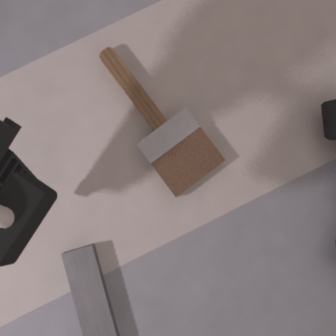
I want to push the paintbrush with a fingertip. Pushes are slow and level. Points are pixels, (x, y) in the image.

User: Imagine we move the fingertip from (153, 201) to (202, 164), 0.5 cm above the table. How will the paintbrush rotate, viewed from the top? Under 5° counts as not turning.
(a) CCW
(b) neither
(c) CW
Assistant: a
